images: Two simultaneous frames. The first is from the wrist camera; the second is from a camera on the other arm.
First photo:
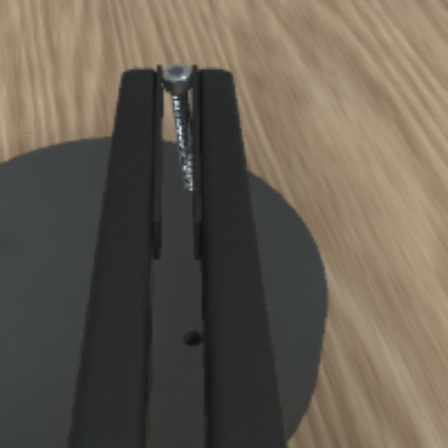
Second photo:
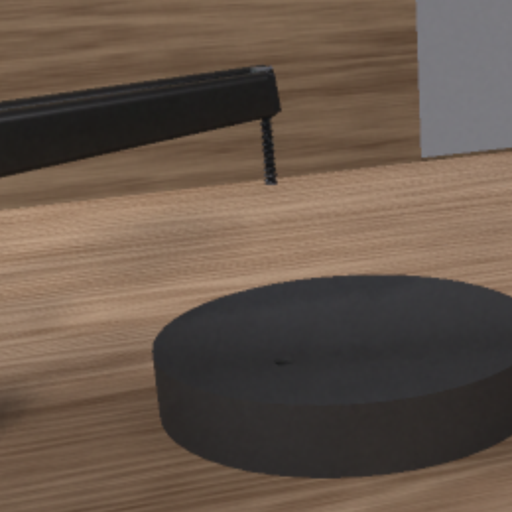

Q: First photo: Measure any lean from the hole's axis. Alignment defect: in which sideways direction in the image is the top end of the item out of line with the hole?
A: Left

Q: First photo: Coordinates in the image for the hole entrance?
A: [192, 336]

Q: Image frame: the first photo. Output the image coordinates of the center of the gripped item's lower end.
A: [192, 185]

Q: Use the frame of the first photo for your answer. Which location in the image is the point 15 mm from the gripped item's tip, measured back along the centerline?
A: [182, 116]

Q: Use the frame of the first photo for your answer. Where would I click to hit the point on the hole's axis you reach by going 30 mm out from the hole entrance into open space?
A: [194, 226]

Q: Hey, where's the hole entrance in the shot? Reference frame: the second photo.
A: [283, 361]

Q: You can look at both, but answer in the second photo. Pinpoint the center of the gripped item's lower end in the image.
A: [271, 184]

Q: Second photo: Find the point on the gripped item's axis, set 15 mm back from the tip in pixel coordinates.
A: [265, 112]

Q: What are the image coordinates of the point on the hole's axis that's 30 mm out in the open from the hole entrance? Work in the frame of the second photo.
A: [273, 229]

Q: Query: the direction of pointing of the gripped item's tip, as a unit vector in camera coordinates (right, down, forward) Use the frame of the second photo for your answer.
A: [0.07, 0.97, 0.24]

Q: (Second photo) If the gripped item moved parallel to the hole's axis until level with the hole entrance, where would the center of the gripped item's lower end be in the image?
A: [285, 360]

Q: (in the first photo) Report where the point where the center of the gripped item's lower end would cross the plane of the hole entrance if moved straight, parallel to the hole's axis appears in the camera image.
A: [190, 335]
